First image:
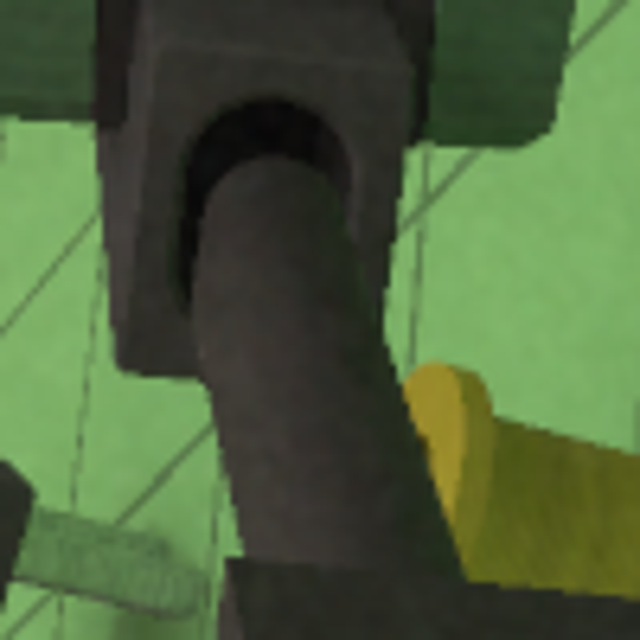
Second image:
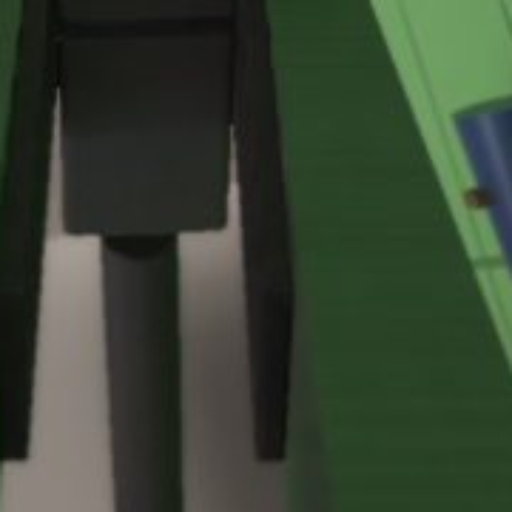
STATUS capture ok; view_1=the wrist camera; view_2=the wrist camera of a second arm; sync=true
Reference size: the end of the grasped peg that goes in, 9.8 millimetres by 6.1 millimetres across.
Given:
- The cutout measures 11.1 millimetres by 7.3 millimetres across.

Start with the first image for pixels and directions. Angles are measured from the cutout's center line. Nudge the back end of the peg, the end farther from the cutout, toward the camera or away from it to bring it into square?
Toward the camera
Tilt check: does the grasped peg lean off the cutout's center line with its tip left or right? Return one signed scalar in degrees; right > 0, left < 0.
-1
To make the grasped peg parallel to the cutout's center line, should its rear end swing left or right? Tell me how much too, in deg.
1° left
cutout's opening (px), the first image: (264,223)
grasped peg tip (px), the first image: (266,264)
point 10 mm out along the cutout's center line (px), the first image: (278,291)
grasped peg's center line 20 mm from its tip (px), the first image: (312,430)
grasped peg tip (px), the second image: (137,212)
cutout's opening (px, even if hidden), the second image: (140,165)
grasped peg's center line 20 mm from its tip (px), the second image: (143,389)
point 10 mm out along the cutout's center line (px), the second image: (139,263)
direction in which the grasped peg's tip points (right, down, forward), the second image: [-0.01, -0.83, -0.55]
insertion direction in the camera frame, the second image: [0.02, -0.85, -0.53]
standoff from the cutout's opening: 5 mm
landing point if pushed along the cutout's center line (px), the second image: (137,162)
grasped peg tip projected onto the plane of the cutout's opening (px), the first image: (259,230)
